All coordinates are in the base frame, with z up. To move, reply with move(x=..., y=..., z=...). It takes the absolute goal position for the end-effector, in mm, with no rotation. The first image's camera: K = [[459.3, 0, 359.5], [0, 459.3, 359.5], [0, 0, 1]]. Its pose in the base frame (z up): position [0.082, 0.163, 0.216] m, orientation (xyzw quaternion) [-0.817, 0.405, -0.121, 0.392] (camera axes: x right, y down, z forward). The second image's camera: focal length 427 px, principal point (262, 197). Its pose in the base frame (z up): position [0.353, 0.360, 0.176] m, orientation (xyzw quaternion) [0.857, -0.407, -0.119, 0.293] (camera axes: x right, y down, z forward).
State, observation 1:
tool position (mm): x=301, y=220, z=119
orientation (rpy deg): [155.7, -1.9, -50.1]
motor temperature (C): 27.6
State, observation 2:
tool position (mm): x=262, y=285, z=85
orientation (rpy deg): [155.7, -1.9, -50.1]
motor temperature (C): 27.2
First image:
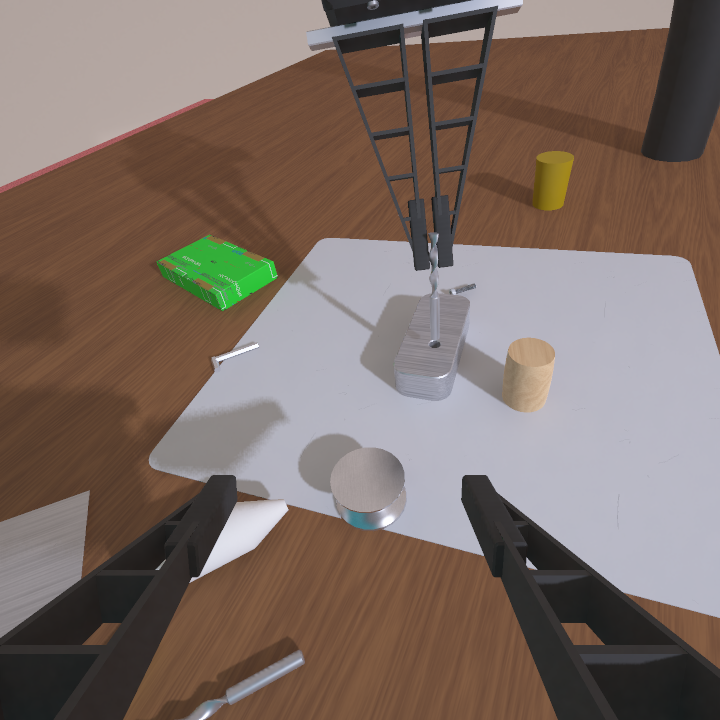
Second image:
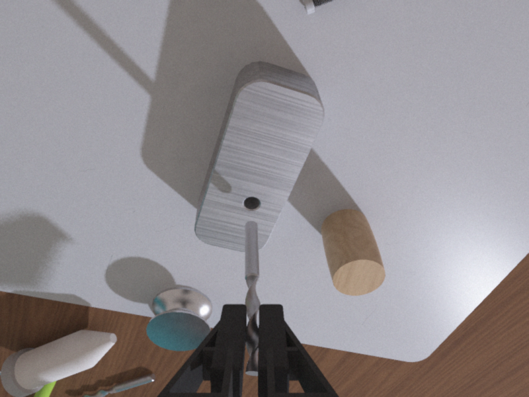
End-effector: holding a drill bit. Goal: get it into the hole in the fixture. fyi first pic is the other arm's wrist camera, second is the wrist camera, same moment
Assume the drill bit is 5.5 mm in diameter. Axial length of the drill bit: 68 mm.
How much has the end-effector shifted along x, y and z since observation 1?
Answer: x=-39, y=65, z=-34
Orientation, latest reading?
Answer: [155.7, -1.9, -50.1]
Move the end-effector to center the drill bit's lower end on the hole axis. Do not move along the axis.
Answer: move(x=266, y=288, z=85)
